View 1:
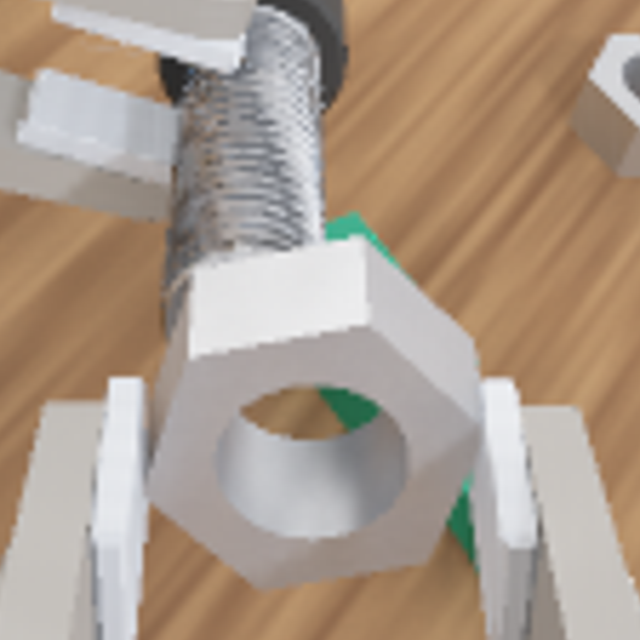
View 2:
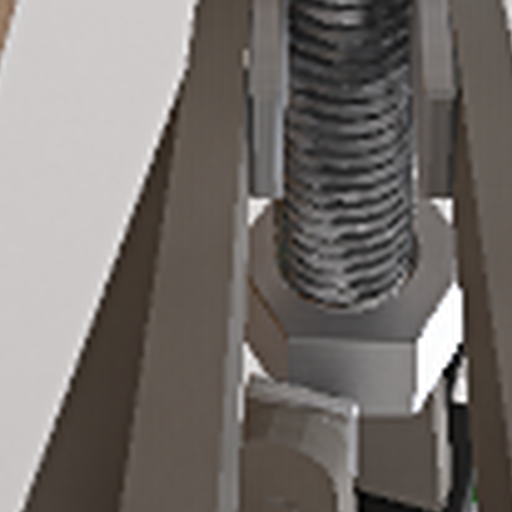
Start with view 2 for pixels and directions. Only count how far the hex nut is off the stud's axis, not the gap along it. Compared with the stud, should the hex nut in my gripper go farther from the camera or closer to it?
It should go closer to the camera.
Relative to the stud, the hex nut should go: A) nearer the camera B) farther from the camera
A
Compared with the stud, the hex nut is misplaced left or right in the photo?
Right
